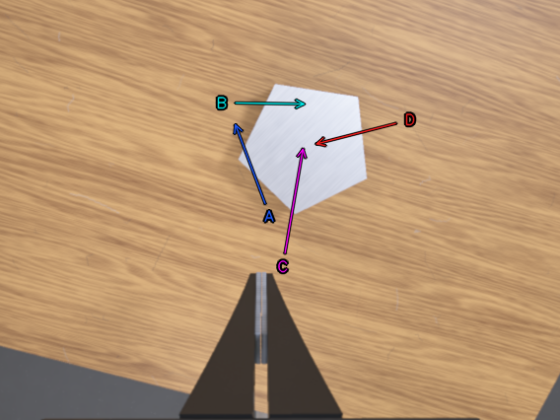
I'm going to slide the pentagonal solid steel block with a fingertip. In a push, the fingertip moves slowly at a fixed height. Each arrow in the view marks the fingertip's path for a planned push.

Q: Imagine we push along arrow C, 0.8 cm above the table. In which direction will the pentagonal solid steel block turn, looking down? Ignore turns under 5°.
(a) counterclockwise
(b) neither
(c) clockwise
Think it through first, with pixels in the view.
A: The push goes from (284, 253) to (302, 149).
In the view, it goes mostly up.
The center of mass is at (304, 146).
The push's line passes through the center of mass.
Pushing up, through the center of mass, slides it with almost no turn.
Answer: b
